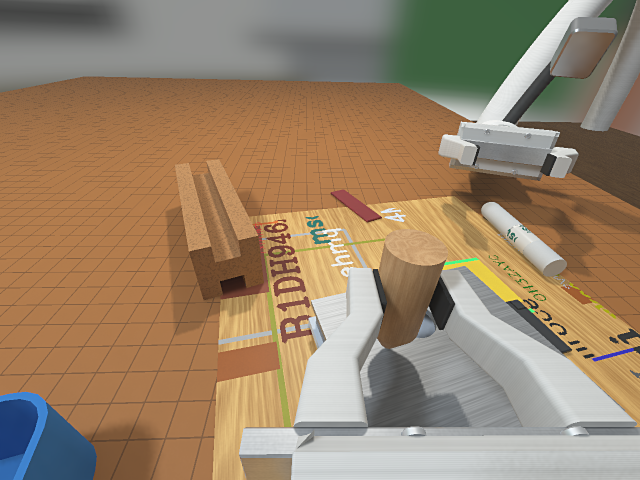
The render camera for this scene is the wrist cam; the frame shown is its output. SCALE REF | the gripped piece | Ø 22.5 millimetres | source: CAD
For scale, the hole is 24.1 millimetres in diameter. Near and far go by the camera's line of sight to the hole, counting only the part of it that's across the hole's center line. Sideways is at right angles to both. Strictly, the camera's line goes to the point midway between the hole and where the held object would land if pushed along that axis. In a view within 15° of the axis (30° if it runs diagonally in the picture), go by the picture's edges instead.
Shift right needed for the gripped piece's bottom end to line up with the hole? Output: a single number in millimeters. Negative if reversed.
8.8

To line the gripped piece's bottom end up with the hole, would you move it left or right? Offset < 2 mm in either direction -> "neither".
right

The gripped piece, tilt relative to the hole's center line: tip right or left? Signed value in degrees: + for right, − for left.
-1

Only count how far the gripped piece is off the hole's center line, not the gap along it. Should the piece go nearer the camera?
No

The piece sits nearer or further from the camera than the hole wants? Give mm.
Nearer, 24.1 mm.

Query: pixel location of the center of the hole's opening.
[413, 319]

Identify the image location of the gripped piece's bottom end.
[387, 341]

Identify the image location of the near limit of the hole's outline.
[408, 336]

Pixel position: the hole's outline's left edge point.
[391, 311]

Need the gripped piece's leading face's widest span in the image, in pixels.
17

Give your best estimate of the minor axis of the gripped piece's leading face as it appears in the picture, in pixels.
13

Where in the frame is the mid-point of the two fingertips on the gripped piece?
[401, 282]

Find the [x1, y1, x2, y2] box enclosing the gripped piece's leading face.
[379, 334, 395, 348]

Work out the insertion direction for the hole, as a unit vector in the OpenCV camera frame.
[-0.02, 0.81, 0.58]

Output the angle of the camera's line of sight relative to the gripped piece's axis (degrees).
38

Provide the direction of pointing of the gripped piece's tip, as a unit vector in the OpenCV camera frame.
[-0.05, 0.82, 0.57]

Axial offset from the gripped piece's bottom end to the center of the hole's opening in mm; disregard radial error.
5.2 mm

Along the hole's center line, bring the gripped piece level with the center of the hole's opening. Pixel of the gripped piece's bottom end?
[385, 348]
